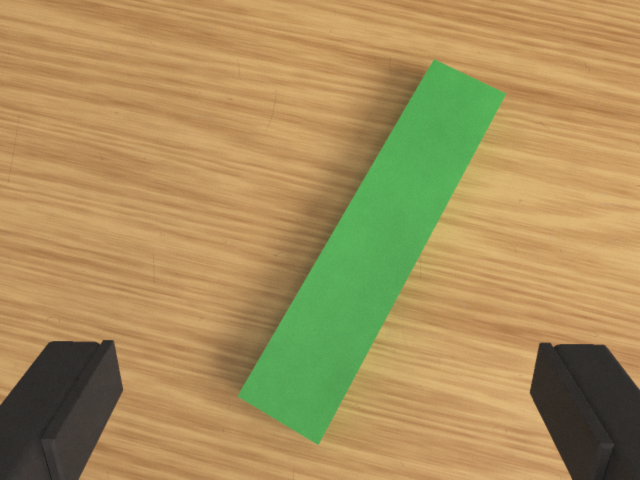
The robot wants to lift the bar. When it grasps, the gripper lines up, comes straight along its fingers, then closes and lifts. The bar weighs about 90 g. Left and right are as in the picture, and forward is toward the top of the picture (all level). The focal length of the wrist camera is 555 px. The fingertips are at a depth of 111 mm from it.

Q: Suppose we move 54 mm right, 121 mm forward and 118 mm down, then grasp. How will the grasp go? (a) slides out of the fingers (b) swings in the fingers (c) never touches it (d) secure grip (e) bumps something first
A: b
